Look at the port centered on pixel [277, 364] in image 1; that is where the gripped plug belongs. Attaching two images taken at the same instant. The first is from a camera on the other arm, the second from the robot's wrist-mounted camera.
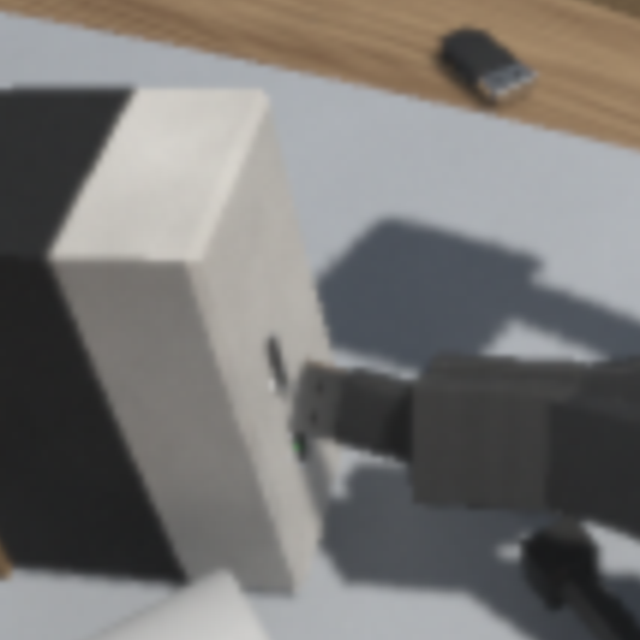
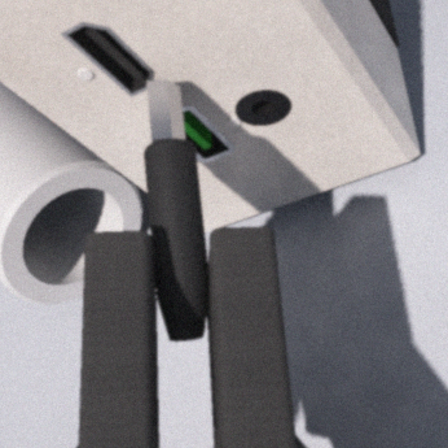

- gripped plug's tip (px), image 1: (297, 393)
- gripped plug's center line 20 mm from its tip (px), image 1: (399, 419)
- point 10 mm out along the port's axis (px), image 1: (329, 367)
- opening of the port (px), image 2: (115, 58)
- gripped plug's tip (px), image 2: (163, 101)
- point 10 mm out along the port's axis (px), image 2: (114, 117)
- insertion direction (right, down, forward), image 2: [-0.06, -0.87, 0.49]
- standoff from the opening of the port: 1.7 mm
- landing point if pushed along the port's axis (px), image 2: (163, 92)
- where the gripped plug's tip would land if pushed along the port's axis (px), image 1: (289, 392)

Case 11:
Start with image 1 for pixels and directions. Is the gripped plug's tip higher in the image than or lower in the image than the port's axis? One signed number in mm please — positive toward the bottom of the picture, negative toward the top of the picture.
5.1

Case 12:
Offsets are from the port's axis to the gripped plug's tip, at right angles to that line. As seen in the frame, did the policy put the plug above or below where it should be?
Below

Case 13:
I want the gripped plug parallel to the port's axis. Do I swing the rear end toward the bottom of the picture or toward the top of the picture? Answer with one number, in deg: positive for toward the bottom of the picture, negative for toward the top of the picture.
-11.5

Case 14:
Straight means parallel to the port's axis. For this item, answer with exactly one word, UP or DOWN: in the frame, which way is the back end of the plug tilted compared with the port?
DOWN

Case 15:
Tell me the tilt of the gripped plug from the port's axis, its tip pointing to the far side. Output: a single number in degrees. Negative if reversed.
-7.3

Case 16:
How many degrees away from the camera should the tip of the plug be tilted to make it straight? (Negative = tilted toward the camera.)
7.3°

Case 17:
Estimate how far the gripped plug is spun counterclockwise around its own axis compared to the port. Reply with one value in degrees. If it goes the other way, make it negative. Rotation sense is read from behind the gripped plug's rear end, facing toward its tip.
-32.6

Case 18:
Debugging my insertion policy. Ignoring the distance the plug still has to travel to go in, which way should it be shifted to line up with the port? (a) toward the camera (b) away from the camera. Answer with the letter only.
a

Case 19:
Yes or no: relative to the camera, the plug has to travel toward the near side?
Yes

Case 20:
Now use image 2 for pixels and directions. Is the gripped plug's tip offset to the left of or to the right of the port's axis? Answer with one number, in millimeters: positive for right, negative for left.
6.7

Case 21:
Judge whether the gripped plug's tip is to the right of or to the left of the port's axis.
right

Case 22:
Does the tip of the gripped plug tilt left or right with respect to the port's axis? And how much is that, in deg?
left, 4.2°

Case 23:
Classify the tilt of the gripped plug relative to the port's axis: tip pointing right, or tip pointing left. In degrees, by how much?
left, 4.2°
